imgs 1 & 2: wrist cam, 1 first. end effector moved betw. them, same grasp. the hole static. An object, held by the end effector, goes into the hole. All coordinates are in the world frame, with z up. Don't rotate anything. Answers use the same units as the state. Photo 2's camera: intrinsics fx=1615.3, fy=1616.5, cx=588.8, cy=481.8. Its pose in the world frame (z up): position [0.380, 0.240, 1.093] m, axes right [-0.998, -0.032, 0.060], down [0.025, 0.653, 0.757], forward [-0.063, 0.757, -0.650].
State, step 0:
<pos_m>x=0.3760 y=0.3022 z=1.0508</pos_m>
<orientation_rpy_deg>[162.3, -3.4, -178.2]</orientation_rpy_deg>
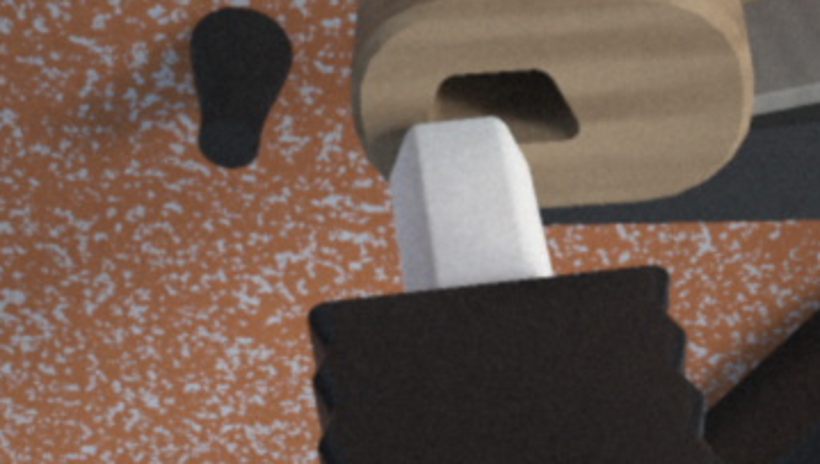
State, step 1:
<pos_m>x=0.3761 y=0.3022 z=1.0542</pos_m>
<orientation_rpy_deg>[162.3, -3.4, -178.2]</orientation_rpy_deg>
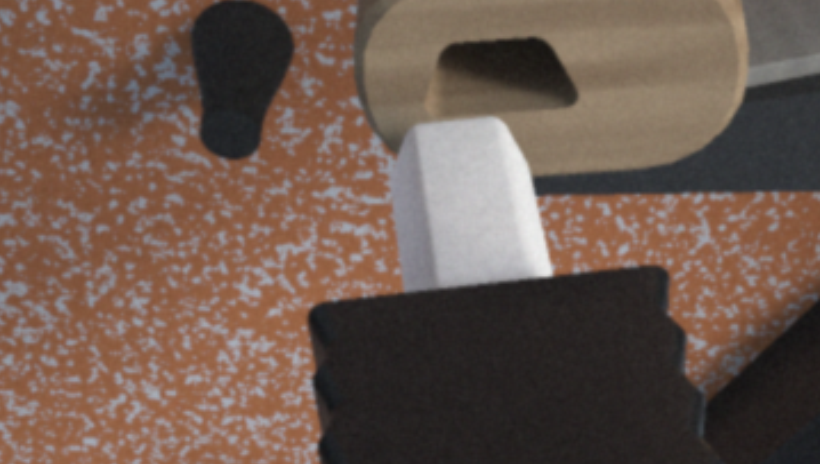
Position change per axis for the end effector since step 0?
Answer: x=0.0001 y=0.0000 z=0.0034
